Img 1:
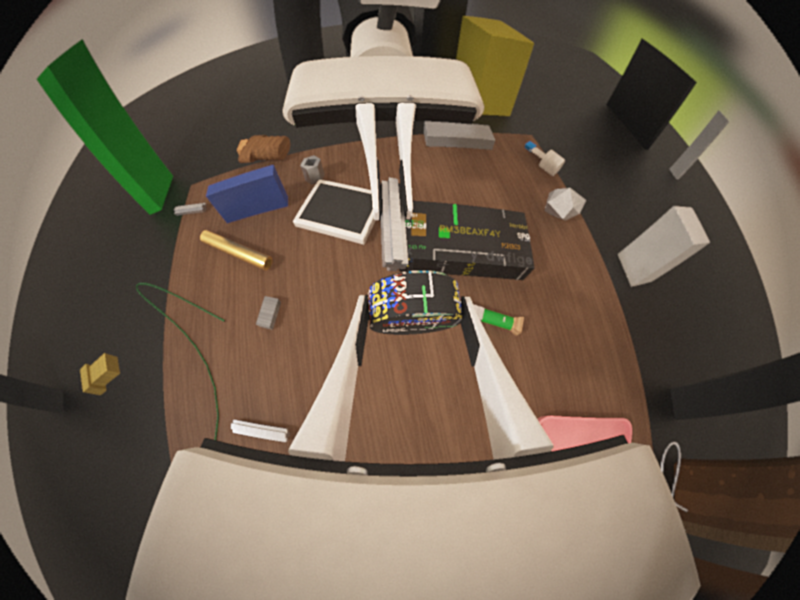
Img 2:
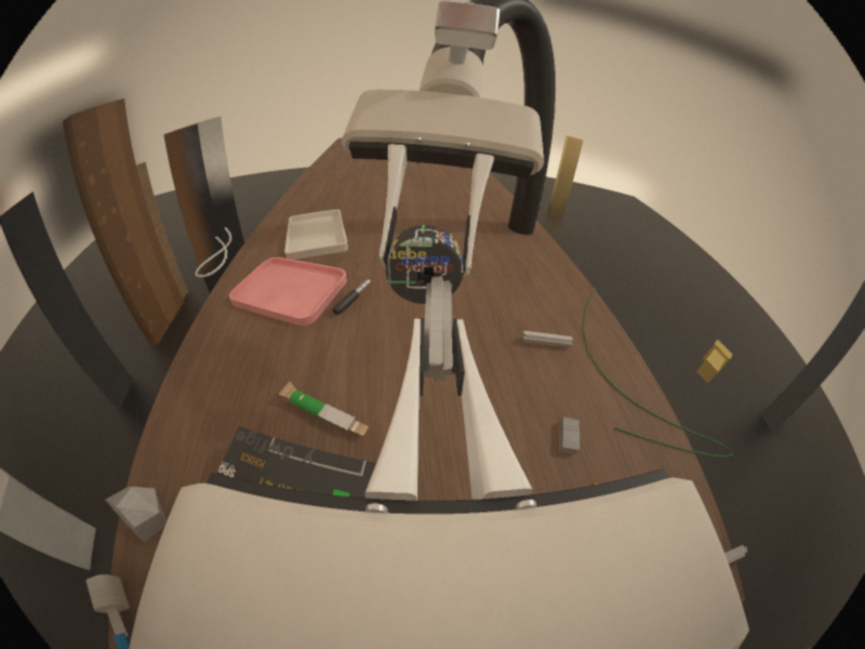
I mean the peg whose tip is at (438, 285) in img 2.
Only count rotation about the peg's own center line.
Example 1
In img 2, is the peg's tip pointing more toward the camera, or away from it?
away
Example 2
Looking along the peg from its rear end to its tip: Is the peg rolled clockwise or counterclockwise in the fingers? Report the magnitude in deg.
counterclockwise, 13°
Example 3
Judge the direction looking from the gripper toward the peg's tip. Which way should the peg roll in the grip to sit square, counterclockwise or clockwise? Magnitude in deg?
clockwise, 13°
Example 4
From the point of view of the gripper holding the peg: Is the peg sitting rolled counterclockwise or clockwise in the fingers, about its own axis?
counterclockwise
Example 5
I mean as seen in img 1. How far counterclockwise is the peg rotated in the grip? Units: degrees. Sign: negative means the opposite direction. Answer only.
-13
